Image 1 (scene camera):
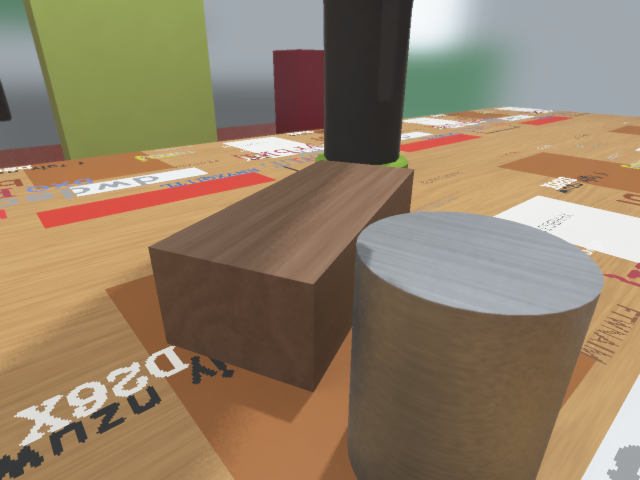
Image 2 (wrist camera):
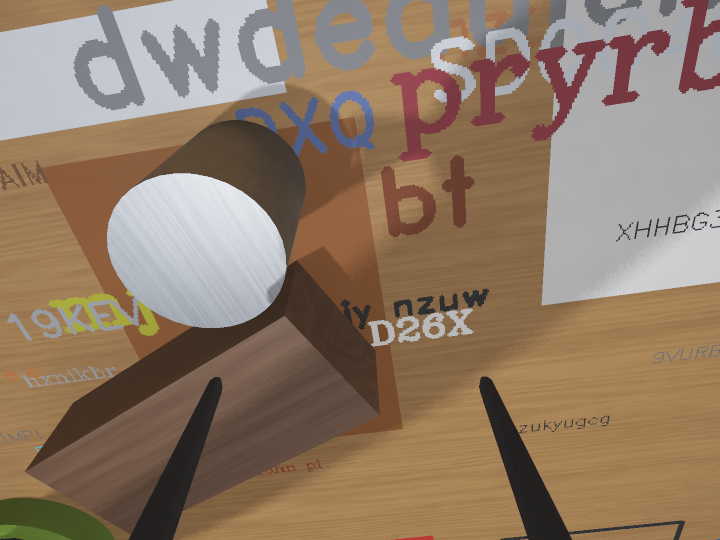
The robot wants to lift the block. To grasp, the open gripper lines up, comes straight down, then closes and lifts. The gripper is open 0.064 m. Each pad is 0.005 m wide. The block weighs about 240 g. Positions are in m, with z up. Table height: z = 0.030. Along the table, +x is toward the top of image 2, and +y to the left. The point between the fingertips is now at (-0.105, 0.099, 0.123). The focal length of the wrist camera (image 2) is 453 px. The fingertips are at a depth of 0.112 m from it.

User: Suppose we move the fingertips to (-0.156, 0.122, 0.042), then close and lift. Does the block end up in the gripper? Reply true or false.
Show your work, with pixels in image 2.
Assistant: Open fingertips: (232, 339) and (372, 339)
Their height above the table: 0.012 m
Way in: a finger hits the block at (211, 381).
Answer: false

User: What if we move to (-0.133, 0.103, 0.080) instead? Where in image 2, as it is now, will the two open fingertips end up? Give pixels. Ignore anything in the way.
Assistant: (251, 353) and (428, 353)

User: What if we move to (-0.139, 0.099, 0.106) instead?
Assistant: (251, 423) and (452, 422)

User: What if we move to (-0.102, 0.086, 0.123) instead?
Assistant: (272, 371) and (533, 371)

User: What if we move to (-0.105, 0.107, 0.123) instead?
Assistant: (187, 383) and (446, 382)
